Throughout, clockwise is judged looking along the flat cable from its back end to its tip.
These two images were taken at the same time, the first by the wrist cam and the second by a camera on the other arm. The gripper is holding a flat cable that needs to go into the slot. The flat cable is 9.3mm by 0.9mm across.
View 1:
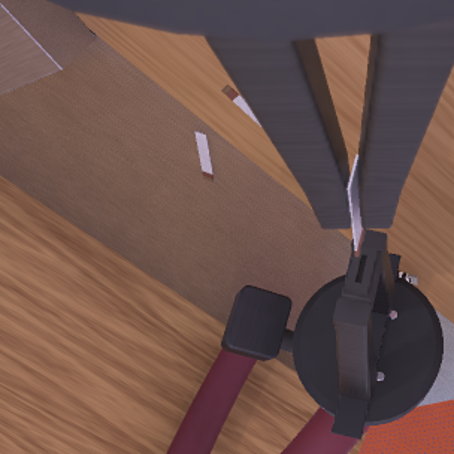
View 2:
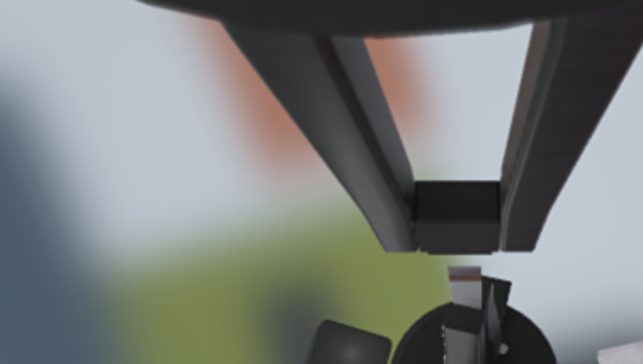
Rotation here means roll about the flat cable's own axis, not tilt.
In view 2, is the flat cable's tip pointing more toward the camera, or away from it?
Toward
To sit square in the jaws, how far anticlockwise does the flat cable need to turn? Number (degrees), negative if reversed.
13
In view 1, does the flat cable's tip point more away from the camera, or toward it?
Away
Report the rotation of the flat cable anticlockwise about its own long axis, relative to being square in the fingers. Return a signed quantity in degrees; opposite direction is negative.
-13
